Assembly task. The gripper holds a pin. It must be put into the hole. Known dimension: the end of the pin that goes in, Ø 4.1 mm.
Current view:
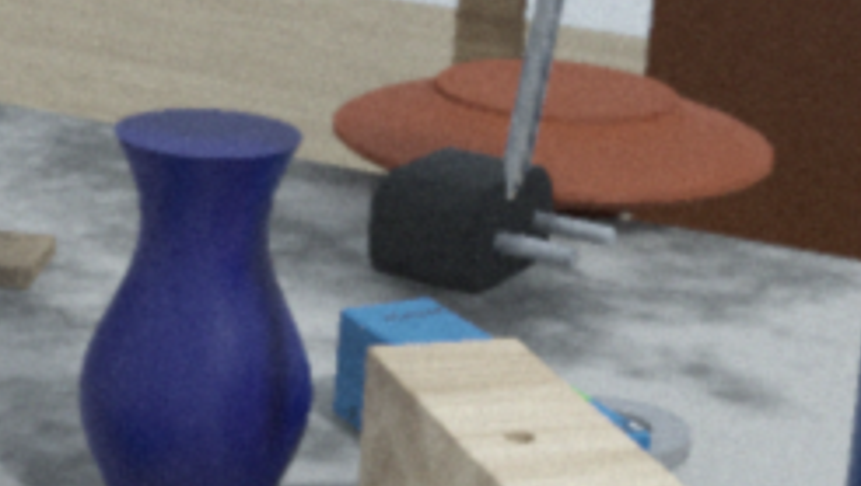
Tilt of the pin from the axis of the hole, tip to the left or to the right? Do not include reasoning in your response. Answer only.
Left
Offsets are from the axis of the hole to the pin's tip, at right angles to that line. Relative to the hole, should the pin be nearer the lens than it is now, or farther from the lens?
Nearer
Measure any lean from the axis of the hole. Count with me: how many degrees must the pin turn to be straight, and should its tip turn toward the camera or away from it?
6 degrees, away from the camera.
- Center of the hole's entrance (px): (519, 437)
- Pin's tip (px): (509, 199)
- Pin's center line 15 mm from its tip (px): (530, 97)
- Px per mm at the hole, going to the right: 6.9
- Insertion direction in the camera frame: [-0.07, 0.97, 0.24]
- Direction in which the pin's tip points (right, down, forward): [-0.19, 0.97, 0.14]
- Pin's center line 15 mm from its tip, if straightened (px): (518, 97)
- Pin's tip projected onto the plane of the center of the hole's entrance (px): (491, 428)
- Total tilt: 9 degrees
